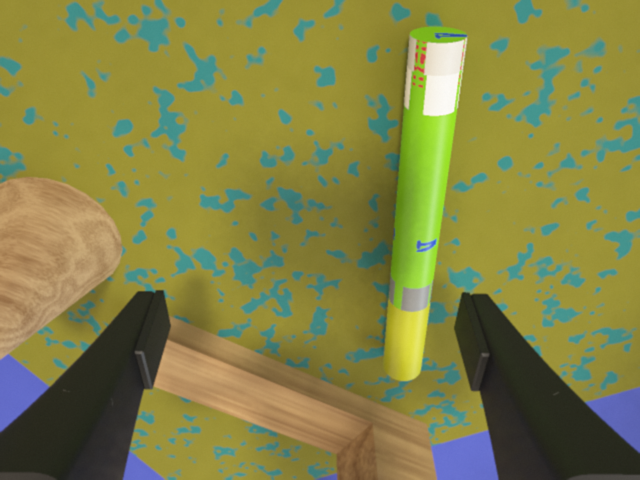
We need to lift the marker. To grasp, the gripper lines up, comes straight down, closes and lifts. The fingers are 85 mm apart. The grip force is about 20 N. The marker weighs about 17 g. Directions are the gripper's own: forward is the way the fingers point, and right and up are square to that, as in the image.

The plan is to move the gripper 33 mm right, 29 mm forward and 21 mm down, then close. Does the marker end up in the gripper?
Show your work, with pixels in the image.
Open fingertips: [286, 294] and [522, 296]
Their height above the table: 20 mm
Way in: clear.
Between the pads: nothing. They close 4 mm short of it.
Answer: No
